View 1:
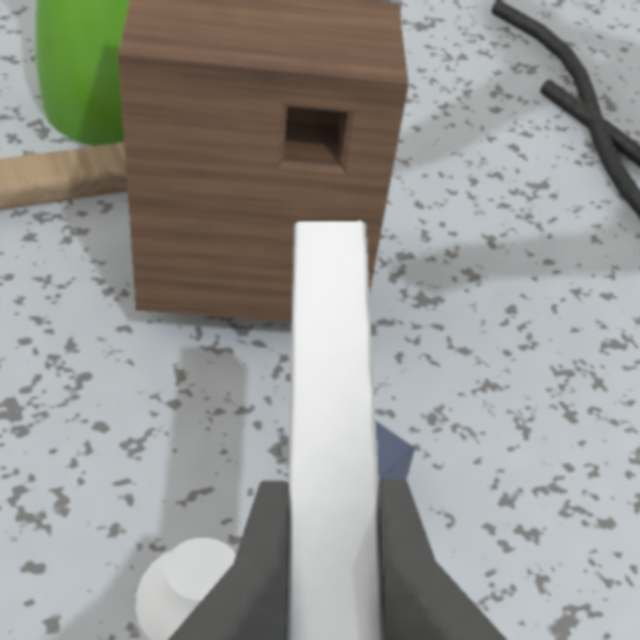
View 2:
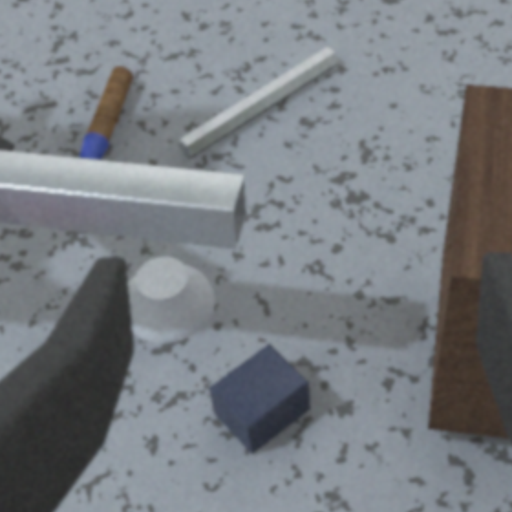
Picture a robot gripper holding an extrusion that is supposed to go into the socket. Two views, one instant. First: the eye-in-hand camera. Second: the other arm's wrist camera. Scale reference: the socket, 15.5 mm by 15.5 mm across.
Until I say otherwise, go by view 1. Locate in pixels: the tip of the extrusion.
(330, 251)
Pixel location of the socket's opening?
(314, 140)
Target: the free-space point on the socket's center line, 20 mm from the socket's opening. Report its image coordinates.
(315, 186)
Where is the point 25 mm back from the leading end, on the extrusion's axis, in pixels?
(331, 332)
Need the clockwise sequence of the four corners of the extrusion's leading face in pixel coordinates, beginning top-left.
(293, 222), (365, 221), (364, 278), (296, 279)
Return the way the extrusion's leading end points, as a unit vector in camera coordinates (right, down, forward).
[-0.01, -0.81, 0.59]
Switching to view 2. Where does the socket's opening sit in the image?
(450, 252)
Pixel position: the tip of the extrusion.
(239, 212)
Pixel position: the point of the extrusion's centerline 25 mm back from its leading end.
(150, 202)
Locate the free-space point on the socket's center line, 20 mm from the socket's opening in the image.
(377, 245)
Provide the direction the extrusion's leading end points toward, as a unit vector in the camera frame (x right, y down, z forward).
[0.99, 0.11, -0.11]
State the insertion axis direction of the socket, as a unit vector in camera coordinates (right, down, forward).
[0.99, 0.10, -0.10]
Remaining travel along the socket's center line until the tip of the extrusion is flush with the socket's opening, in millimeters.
57.9 mm
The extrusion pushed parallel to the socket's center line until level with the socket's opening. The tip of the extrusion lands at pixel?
(453, 232)
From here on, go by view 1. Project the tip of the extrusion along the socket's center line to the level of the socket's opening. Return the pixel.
(325, 102)
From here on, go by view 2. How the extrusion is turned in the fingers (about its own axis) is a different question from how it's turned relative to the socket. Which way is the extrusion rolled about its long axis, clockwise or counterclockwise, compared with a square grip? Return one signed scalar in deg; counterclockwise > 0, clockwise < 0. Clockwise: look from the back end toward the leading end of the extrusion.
0
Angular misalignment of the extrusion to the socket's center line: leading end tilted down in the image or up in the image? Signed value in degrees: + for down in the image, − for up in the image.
1
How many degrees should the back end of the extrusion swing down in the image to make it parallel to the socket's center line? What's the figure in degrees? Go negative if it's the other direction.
1
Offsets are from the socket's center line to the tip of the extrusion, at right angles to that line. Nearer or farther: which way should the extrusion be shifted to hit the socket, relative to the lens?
Farther
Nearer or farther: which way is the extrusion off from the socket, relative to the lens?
Nearer
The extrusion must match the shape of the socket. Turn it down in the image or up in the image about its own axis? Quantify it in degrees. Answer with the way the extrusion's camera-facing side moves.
7° down
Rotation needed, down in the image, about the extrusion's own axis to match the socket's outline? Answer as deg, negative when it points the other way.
7
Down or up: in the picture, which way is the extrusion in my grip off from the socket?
up
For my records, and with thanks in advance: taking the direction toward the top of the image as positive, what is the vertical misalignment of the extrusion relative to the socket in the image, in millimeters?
+5.4 mm
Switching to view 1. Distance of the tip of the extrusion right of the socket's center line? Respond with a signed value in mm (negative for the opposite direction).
3.1
